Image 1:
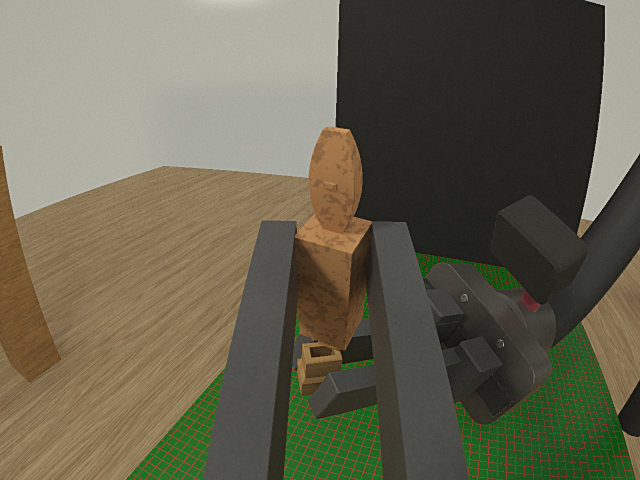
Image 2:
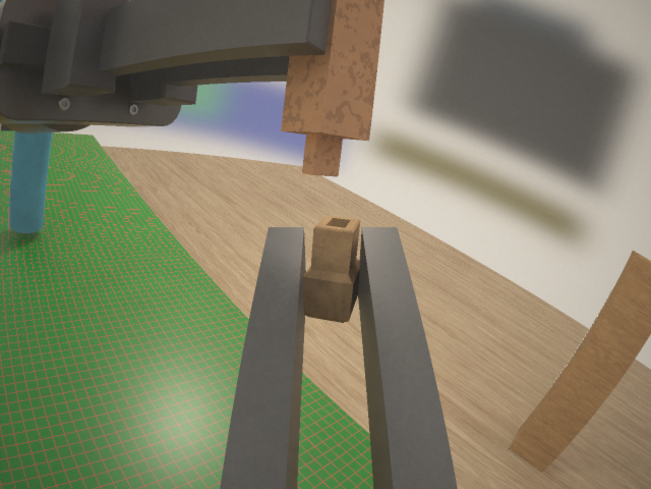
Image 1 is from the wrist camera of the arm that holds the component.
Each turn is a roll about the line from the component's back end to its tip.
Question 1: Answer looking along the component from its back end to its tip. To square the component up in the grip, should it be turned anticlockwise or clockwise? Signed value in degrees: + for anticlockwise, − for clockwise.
24.6

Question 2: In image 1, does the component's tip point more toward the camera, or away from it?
Away

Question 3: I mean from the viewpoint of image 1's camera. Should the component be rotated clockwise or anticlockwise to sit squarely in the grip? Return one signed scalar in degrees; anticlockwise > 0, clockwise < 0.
24.6

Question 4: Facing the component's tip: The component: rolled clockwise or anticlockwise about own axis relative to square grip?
Anticlockwise

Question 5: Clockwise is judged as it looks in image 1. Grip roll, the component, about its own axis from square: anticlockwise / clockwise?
Clockwise
